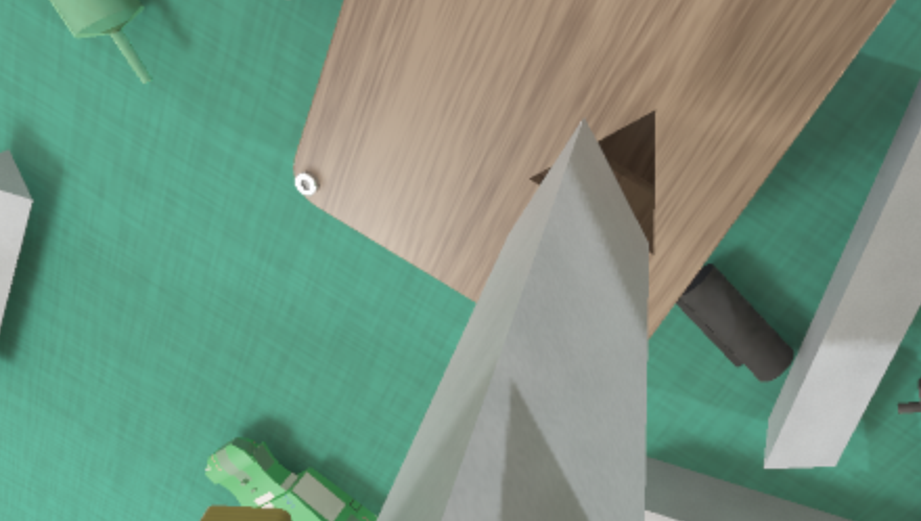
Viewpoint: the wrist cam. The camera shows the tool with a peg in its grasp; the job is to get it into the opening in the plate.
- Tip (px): (580, 200)
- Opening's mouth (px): (611, 183)
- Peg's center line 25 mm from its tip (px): (567, 249)
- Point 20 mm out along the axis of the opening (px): (589, 218)
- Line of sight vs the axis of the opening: 24 degrees
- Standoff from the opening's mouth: 28 mm
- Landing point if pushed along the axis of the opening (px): (613, 152)
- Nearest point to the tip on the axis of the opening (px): (578, 235)
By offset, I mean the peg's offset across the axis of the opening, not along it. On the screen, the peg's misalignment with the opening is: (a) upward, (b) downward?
(a) upward
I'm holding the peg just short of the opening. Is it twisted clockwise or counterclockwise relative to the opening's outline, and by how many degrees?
Counterclockwise, 26 degrees.
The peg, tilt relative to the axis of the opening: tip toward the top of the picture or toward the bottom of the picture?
Down
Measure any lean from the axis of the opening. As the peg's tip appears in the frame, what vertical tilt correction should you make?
Tip tilted up
